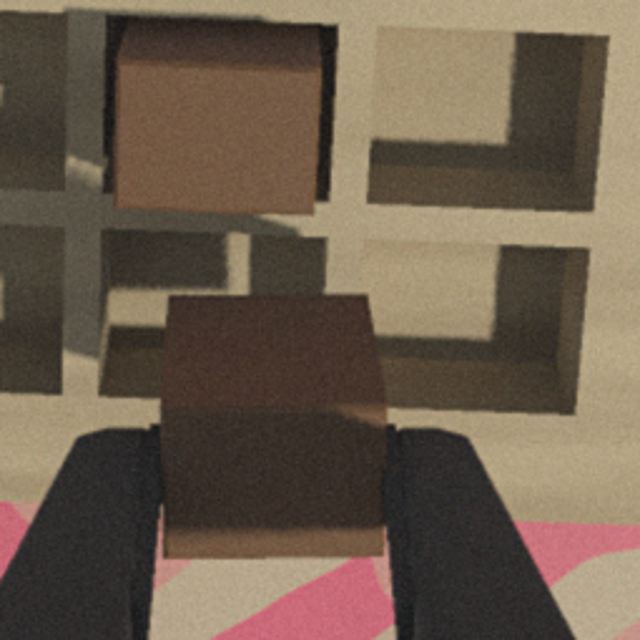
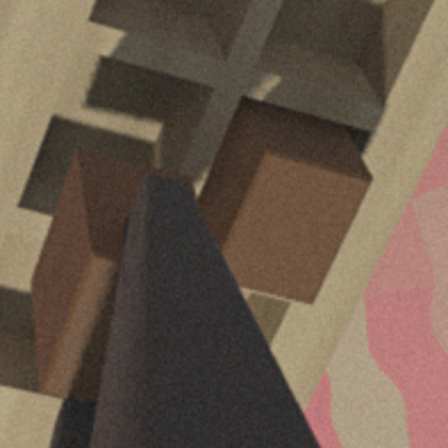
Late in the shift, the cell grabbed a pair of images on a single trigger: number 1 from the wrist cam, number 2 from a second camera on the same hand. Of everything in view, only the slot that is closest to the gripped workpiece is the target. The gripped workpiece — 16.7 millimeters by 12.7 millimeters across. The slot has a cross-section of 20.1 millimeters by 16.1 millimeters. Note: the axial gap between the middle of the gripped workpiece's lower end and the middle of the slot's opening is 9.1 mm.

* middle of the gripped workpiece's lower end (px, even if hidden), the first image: x=267, y=361
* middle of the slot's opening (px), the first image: x=211, y=318
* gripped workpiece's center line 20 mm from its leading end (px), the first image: x=273, y=480
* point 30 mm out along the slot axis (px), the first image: x=199, y=471
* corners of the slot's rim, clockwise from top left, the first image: x=101, y=228, x=328, y=237, x=319, y=405, x=97, y=397
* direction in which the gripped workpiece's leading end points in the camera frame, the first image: [-0.02, -0.29, 0.96]
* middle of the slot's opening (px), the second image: x=114, y=147
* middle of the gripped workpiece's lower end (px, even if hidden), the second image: x=109, y=227
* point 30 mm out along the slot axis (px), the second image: x=158, y=294
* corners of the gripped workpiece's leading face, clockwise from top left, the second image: x=78, y=151, x=186, y=177, x=139, y=300, x=34, y=277
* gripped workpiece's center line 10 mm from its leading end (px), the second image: x=118, y=278
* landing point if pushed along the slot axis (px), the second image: x=98, y=186
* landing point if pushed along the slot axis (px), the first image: x=267, y=321
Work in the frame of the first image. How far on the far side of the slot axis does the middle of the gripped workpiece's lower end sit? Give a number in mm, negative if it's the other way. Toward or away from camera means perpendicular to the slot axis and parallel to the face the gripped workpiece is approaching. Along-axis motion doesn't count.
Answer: 0
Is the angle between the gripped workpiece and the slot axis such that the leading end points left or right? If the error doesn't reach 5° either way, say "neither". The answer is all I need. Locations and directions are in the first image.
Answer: neither
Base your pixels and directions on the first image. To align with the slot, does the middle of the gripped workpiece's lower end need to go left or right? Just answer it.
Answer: left
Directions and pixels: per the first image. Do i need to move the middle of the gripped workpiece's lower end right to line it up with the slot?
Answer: no
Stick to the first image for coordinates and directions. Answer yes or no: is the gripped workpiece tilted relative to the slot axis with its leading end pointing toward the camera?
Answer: yes
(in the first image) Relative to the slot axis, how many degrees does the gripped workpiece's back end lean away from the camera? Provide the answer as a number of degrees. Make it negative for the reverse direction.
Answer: 2
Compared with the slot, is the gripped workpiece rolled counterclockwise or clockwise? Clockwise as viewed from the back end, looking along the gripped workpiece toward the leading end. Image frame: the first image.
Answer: counterclockwise
